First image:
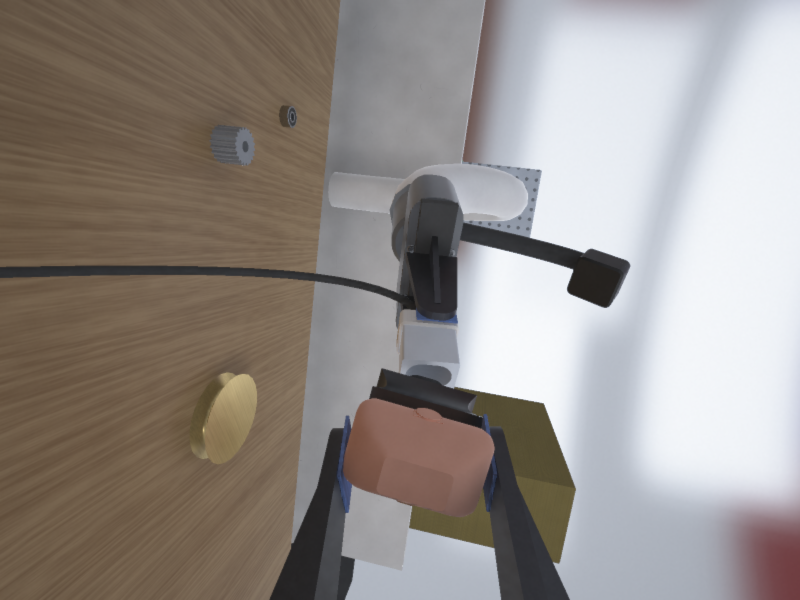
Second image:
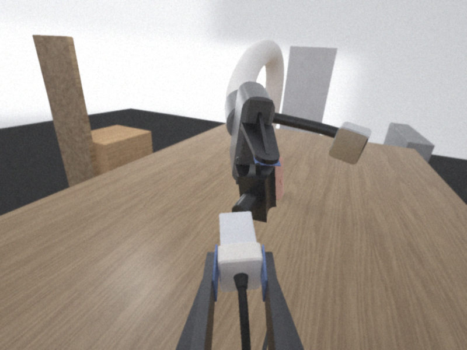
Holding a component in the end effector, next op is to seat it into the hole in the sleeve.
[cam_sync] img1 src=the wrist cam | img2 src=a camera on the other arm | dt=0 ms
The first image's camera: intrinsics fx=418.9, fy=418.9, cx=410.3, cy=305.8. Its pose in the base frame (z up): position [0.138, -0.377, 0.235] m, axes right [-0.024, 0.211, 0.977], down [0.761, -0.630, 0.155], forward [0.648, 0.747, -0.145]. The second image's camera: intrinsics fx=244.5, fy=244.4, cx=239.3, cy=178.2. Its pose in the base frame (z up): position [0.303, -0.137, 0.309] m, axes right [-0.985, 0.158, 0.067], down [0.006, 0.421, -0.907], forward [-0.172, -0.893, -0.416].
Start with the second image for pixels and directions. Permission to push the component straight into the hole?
Not yet. Tilt the component's back end 30° left and 11° toward the camera, pivoting on its tip. Twist it 7° counterclockwise, as seen from its back end. Shift the component 3.4 mm left and 3.4 mm toward the camera. Then push it straight in.

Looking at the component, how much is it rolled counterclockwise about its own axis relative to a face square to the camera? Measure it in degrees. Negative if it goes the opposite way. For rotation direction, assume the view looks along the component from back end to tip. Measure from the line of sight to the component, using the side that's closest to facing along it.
-35

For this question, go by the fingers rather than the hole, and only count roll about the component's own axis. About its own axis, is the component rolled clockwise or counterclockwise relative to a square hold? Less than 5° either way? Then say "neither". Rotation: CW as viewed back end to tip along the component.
clockwise
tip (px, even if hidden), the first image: [423, 389]
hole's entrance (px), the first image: [428, 376]
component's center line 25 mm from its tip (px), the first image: [421, 411]
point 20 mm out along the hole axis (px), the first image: [430, 413]
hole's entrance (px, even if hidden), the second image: [235, 227]
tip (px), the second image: [239, 216]
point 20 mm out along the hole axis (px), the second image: [233, 204]
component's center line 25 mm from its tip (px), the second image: [254, 197]
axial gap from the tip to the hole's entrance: 11.3 mm
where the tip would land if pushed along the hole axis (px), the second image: [241, 230]
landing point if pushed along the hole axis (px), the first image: [422, 369]
